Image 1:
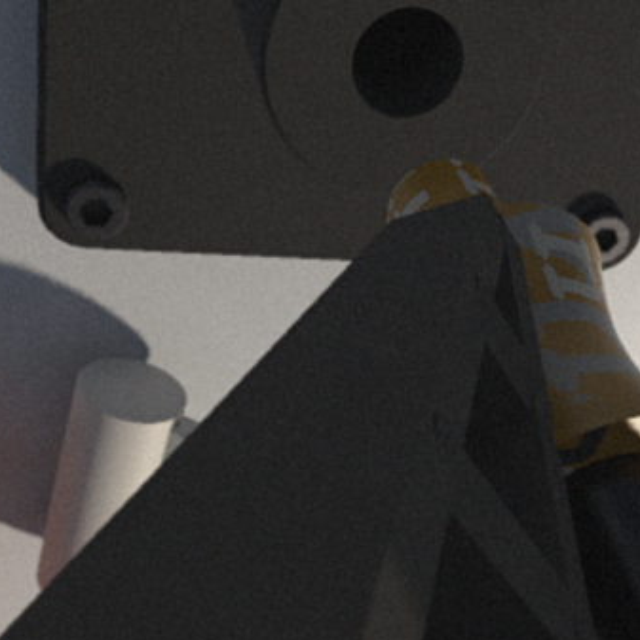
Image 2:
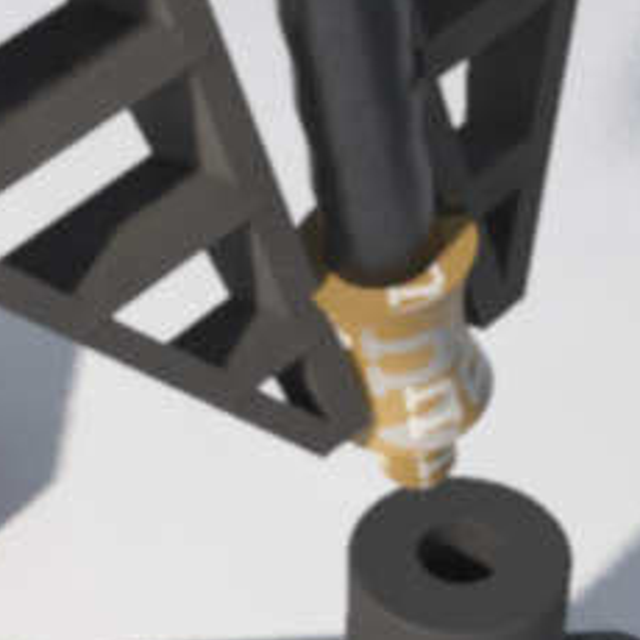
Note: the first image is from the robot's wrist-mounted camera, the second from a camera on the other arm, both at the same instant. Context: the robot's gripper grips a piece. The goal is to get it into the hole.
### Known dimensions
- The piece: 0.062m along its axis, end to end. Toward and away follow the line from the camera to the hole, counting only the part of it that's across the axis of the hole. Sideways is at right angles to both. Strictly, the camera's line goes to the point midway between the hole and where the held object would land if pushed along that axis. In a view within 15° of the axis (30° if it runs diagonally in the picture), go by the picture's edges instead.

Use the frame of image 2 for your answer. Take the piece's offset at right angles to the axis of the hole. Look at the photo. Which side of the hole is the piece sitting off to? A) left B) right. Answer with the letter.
A

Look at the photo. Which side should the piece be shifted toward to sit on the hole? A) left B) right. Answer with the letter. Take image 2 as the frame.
B

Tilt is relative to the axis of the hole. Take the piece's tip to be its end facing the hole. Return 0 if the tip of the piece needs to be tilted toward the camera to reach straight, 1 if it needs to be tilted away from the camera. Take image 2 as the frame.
0

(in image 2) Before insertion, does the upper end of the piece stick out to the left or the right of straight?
left

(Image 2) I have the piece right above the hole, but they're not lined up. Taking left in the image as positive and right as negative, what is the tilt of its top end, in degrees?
7°

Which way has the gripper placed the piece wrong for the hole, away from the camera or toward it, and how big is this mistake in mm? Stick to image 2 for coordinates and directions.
Toward the camera, 0.6 mm.

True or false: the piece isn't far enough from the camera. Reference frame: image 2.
True

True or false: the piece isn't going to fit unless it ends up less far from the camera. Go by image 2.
False
